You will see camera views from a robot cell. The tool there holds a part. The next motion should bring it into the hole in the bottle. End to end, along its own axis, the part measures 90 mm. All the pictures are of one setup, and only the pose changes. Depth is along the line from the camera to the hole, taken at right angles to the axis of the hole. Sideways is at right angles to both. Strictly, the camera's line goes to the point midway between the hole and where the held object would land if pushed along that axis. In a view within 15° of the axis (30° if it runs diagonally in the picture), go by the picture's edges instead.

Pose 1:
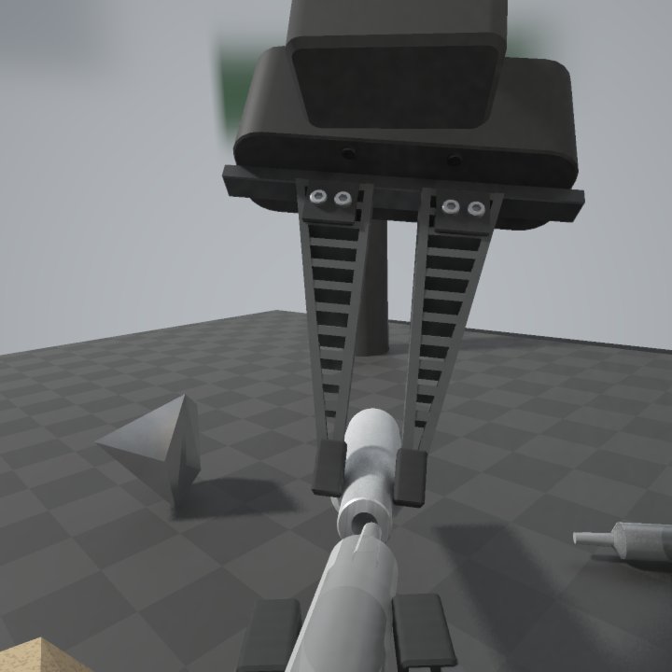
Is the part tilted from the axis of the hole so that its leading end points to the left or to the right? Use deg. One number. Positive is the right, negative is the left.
5
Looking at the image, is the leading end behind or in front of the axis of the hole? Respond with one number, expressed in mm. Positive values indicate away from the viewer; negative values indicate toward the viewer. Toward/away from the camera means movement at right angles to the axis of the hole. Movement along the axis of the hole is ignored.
-1.0
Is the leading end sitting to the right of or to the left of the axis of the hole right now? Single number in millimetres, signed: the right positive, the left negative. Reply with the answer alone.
1.8
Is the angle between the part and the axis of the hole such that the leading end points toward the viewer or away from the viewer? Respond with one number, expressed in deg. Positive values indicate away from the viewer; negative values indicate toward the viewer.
-3

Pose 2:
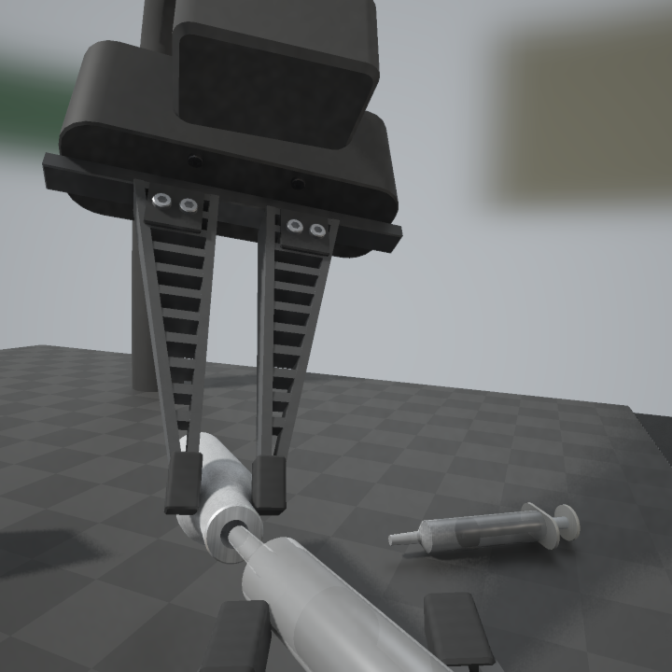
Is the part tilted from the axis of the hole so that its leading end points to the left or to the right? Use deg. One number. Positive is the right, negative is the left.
-10
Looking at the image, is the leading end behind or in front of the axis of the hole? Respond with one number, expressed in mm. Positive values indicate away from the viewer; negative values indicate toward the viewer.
-1.1
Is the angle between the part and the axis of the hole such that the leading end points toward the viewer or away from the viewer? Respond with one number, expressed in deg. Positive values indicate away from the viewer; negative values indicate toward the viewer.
-16

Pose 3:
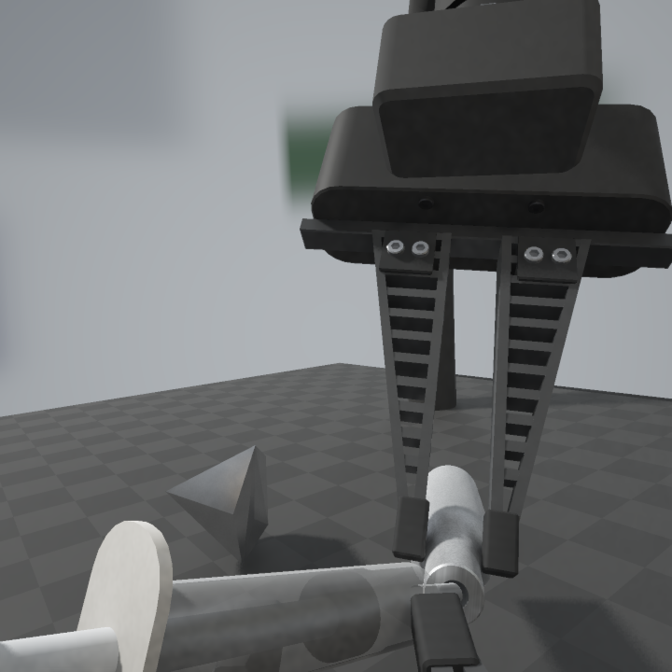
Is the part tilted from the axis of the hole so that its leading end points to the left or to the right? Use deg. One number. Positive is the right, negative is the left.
29
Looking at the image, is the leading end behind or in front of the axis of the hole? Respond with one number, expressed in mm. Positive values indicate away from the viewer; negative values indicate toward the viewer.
-1.6
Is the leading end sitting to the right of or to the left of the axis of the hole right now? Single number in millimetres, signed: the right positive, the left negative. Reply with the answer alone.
0.0
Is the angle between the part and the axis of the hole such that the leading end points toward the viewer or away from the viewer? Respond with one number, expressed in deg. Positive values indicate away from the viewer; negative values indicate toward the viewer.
14

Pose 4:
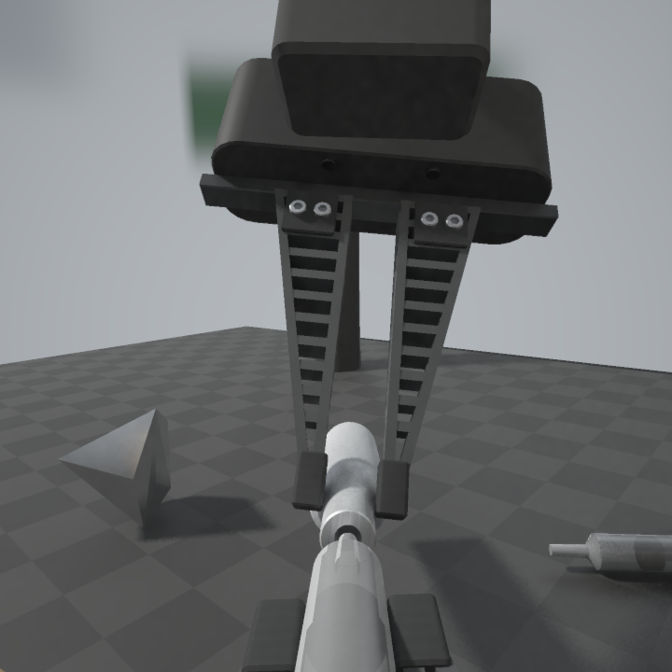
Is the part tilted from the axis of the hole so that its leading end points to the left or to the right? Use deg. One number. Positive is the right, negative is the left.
0
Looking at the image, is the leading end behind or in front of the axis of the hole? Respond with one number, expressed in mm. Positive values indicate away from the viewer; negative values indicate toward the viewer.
0.0
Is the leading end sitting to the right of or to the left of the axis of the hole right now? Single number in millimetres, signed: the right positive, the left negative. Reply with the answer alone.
0.0
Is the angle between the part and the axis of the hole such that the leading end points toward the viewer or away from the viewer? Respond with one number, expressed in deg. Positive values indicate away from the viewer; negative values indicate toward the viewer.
0
